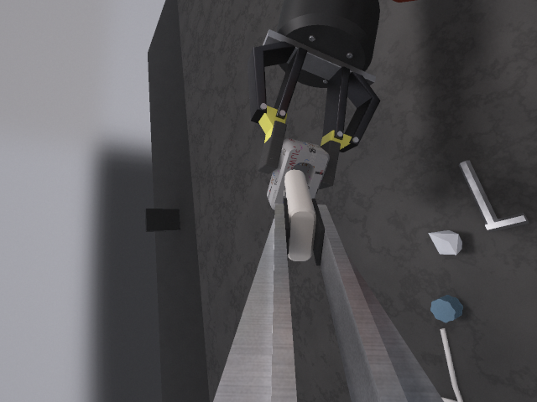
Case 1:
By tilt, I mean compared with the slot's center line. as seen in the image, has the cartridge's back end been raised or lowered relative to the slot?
it's been raised.
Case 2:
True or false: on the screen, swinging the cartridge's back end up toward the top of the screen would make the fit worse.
True
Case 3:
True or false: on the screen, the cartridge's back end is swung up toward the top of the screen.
True
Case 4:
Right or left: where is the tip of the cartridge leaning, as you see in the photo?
right
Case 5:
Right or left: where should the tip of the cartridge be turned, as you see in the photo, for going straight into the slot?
left
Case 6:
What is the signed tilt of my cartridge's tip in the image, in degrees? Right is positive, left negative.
11.5°
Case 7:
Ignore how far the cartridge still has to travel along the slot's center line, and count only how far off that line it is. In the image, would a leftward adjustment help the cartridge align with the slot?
No
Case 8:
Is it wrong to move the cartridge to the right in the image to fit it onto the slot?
No
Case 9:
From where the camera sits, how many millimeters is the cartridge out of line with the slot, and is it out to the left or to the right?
6.9 mm, to the left
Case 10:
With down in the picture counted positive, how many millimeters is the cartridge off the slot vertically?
-1.5 mm
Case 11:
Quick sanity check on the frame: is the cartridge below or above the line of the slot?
Above
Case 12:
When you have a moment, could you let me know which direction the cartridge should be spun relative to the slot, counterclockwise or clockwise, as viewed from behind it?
Clockwise
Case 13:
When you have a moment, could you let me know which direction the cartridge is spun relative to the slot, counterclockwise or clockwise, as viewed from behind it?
Counterclockwise
